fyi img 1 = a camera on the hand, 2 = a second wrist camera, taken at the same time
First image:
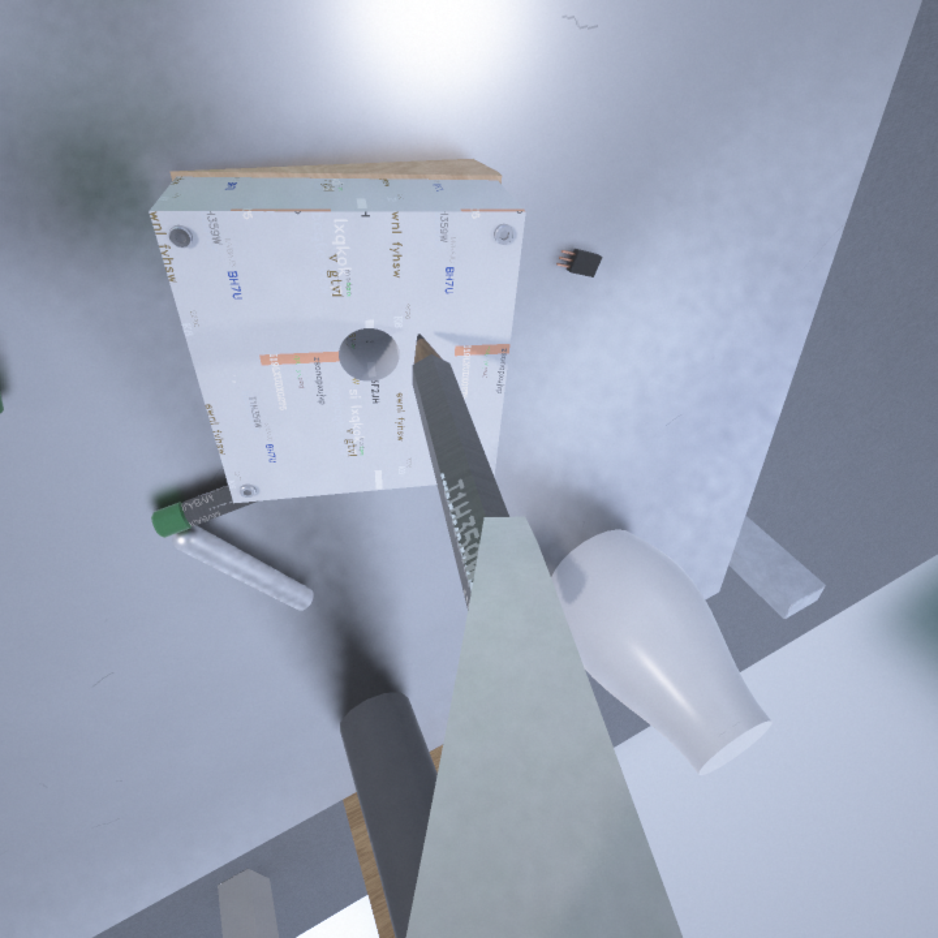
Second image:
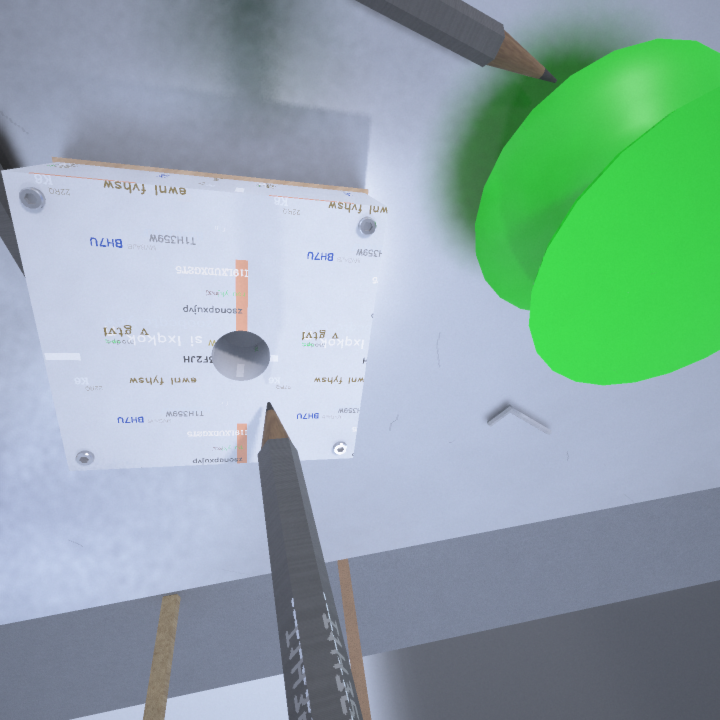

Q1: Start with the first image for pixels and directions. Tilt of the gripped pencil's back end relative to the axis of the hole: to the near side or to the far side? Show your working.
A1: If it were straight, the gripped pencil would be seen about 28° from end-on
It's seen about 24° from end-on
Its back end leans 28 - 24 = 4° to the near side, so its leading end points to the far side
=> near side
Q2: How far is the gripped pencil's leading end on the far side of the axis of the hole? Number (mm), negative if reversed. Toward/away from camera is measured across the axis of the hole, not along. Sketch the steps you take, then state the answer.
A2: The first image: leading end at (419, 335), hole at (369, 355)
The second image: leading end at (268, 403), hole at (241, 356)
Let g be the gap along the axis, d the offset away from the first image's camera, and s the offset to the right in the first image
s ≈ 14.8 mm
In the first image it looks -4.1 mm out along the axis: 0.49 g + 0.87 d - 0.08 s = -4.1
In the second image it looks 9.5 mm across the axis (right is positive): -0.98 d + 0.22 s = 9.5
Solving: g = 5.4 mm, d = -6.4 mm
=> -6.4
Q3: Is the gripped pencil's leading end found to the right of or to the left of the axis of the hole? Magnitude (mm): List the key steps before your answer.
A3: Leading end at (419, 335), hole at (369, 355)
Gap along the axis ≈ 5.2 mm
Pushed straight in, it lands at (416, 326)
Its miss has a component of 52.0 px right
Scale that way ≈ 3.52 px/mm
Offset = 52.0 / 3.52 = 14.8 mm
=> right, 14.8 mm
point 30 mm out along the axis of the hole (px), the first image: (376, 416)
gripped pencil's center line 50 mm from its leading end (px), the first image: (449, 432)
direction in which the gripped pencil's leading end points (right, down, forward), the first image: [-0.19, -0.56, 0.80]
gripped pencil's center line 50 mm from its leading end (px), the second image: (292, 533)
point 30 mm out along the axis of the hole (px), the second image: (236, 413)
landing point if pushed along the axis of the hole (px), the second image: (268, 394)
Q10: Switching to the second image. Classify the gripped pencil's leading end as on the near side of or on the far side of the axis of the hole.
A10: far side
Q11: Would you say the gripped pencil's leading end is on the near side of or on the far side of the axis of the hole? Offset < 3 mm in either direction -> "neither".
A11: far side
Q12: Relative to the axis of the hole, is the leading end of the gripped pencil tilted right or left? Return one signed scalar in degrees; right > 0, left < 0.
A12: -5
